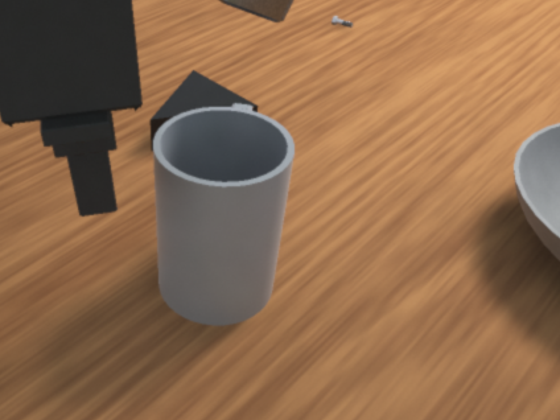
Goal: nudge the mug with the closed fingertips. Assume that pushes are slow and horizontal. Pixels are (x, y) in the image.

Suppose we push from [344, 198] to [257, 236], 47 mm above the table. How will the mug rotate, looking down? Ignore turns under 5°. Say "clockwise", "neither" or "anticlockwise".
clockwise
